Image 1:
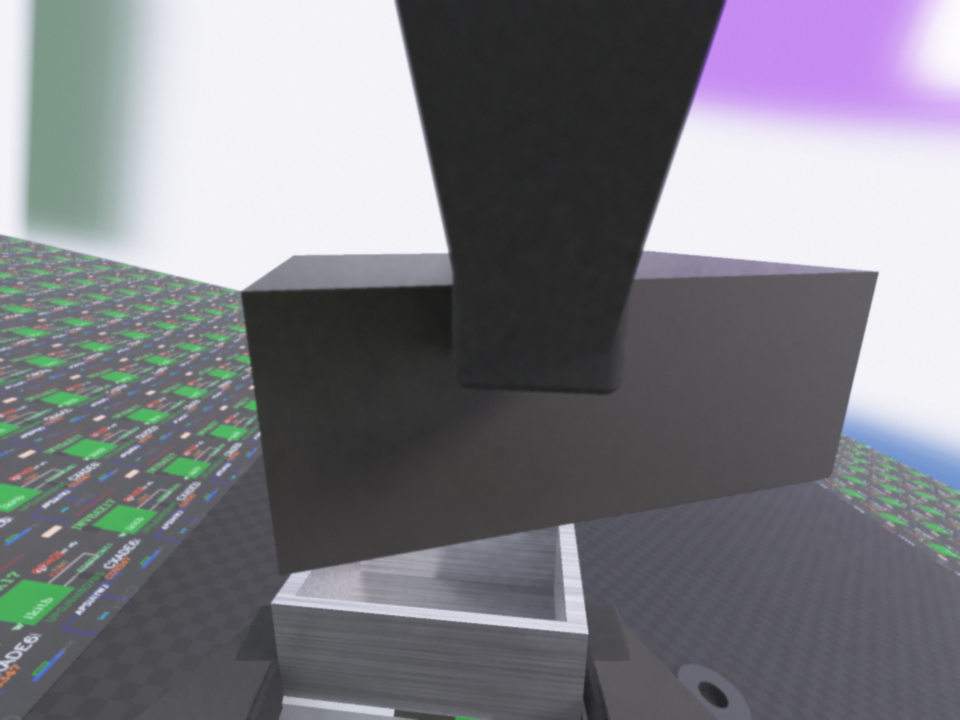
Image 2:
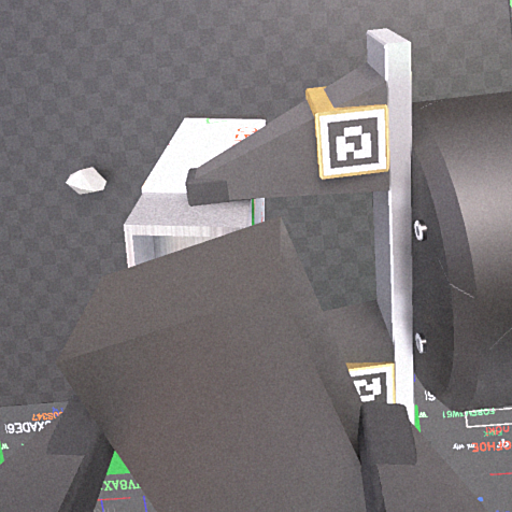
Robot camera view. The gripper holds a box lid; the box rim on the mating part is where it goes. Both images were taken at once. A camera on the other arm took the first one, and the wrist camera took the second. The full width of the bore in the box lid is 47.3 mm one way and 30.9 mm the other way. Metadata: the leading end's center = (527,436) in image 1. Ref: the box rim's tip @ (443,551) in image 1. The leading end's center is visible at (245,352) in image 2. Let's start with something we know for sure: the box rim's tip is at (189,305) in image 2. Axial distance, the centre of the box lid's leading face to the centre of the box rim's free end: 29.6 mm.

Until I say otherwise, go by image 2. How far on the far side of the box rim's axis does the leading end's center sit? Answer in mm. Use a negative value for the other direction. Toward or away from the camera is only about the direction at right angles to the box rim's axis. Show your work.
Image 2: leading end at (245,352), box rim at (189,305)
Image 1: leading end at (527,436), box rim at (443,551)
Let g be the gap along the axis, d the offset away from image 2's camera, and s the offset to the right in image 2
s ≈ 14.0 mm
In image 2 it looks 5.7 mm out along the axis: 0.65 g + 0.76 d - 0.06 s = 5.7
In image 1 it looks 10.0 mm across the axis (right is positive): -0.93 d - 0.38 s = 10.0
Solving: g = 29.3 mm, d = -16.5 mm
=> -16.5

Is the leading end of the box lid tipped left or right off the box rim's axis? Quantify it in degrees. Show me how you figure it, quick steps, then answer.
Leading end at (245,352)
20 mm back along its center line: (236,452)
If it were straight, that would be at (234,451)
The difference has a component of 2.2 px right
At about 6.55 px/mm, that's 2.2 / 6.55 = 0.3 mm
Its rear end leans asin(0.3 / 20) = 1° that way, so its leading end points left
=> left, 1°

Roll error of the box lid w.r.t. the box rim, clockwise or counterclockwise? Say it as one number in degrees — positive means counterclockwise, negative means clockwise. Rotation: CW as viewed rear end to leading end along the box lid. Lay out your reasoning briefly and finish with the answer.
Across its leading end, its midline runs from (164,377) to (329,326)
Matched to the box rim, that would run from (155,351) to (334,353)
So it's rolled about 22° counterclockwise
=> +22

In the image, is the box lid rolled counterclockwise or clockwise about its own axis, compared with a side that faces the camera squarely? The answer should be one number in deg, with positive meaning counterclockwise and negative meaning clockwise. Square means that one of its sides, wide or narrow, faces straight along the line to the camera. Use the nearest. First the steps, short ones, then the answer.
Across its leading end, its midline runs from (164,377) to (329,326)
Square to the camera, that would run from (155,345) to (334,359)
So it's rolled about 27° counterclockwise
=> +27

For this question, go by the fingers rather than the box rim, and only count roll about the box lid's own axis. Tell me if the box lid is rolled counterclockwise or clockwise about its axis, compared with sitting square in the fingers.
counterclockwise

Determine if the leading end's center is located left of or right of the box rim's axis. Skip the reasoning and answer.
right
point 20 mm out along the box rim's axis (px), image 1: (441,443)
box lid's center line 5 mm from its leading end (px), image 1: (528,396)
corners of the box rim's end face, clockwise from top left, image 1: (346,496), (571,512), (588,633), (270,603)
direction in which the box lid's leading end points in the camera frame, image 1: [0.00, 0.96, 0.28]
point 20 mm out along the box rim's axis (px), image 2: (171,366)
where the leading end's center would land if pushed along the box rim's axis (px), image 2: (255,261)
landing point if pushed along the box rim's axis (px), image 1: (519,641)
